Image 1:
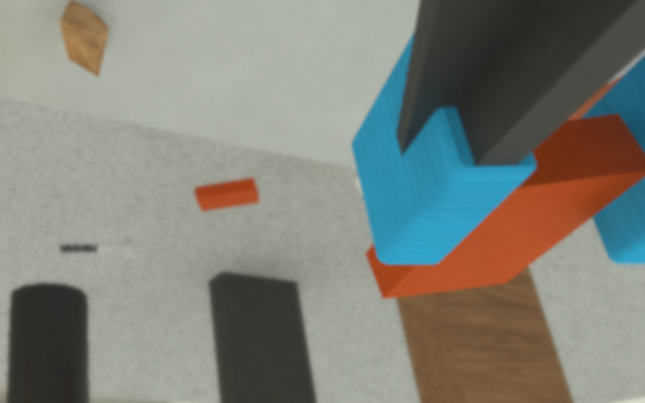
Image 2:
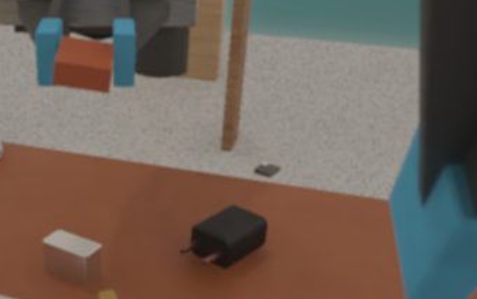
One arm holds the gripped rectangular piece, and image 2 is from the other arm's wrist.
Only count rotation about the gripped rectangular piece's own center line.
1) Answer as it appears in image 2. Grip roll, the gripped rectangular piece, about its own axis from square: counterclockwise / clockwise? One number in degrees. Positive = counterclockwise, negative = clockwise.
-8

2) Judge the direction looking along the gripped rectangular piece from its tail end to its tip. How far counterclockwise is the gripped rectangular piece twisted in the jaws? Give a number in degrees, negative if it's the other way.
8

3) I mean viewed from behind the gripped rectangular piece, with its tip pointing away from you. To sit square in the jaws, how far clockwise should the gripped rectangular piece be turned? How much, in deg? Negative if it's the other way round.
8

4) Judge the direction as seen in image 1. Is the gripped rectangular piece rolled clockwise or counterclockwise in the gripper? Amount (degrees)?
8 degrees counterclockwise
